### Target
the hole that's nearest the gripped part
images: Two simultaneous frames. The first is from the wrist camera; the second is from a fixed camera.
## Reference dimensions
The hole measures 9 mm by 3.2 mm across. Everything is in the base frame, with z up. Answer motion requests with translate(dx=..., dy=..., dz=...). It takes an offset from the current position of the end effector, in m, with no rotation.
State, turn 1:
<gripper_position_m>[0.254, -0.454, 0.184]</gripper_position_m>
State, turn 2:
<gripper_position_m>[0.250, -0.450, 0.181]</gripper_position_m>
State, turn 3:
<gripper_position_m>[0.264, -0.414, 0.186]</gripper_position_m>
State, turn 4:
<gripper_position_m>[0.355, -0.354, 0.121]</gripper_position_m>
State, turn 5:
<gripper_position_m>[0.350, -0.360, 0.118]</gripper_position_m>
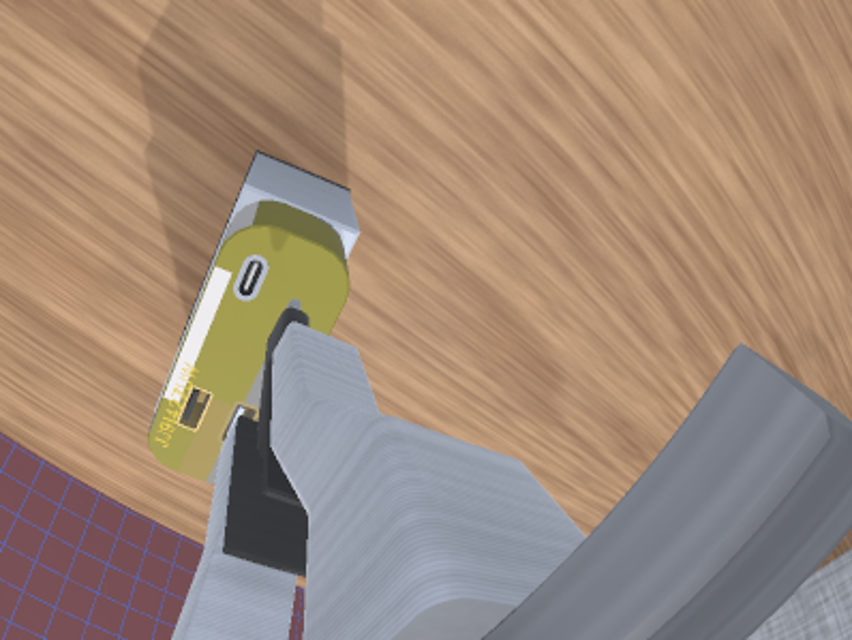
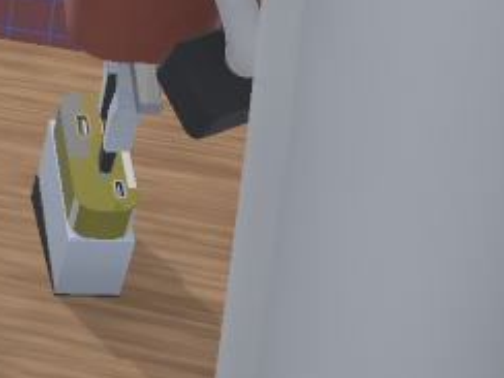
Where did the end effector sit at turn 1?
[0.254, -0.454, 0.184]
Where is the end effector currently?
[0.350, -0.360, 0.118]
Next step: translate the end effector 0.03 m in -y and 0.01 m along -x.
translate(dx=-0.010, dy=-0.030, dz=0.000)
